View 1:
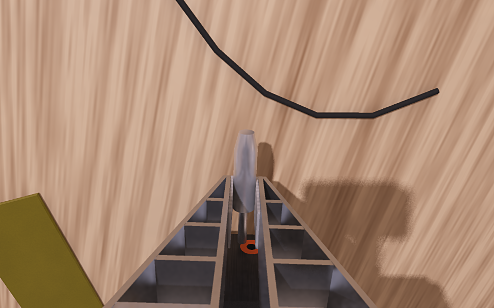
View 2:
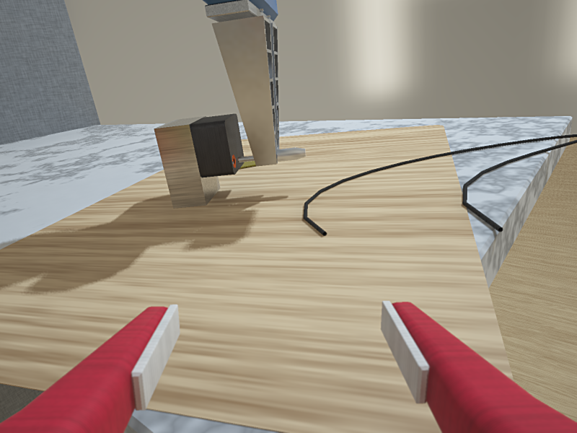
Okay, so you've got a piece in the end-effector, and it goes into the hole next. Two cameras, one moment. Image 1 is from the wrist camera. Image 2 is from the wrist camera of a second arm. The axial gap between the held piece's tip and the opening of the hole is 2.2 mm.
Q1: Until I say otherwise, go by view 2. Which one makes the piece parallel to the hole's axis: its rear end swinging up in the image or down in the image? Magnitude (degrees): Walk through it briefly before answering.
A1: Leading end at (238, 159)
50 mm back along its center line: (303, 152)
If it were straight, that would be at (303, 152)
The difference has a component of 0.0 px up in the image
At about 1.37 px/mm, that's 0.0 / 1.37 = 0.0 mm
Its rear end leans asin(0.0 / 50) = 0° that way
So: 0°
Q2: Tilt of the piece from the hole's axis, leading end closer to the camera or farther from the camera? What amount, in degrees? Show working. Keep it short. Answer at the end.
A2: If it were straight, the piece would be seen about 76° from end-on
It's seen about 76° from end-on
Its rear end leans 76 - 76 = 0°
So: 0°
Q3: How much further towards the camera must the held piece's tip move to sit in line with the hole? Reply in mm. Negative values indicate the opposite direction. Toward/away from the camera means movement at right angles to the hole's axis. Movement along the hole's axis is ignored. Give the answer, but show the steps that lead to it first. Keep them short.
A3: View 2: leading end at (238, 159), hole at (234, 161)
View 1: leading end at (241, 242), hole at (251, 246)
Let g be the gap along the axis, d the offset away from view 2's camera, and s the offset downward in view 2
s ≈ -0.8 mm
In view 2 it looks 3.2 mm out along the axis: 0.97 g + 0.25 d = 3.2
In view 1 it looks -4.3 mm across the axis (right is positive): -0.99 d + 0.14 s = -4.3
Solving: g = 2.2 mm, d = 4.2 mm
So: 4.2
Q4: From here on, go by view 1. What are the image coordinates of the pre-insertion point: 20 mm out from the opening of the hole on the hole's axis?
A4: (253, 207)
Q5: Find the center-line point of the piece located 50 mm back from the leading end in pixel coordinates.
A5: (246, 135)
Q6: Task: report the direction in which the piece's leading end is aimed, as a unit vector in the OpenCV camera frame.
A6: [-0.04, 0.92, 0.40]
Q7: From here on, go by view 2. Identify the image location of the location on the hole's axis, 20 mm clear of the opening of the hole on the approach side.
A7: (260, 158)
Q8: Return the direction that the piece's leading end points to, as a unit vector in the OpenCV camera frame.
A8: [-0.99, 0.09, 0.13]
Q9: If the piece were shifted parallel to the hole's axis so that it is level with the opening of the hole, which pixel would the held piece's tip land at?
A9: (235, 160)
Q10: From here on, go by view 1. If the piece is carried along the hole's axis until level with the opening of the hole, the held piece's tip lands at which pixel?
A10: (241, 246)
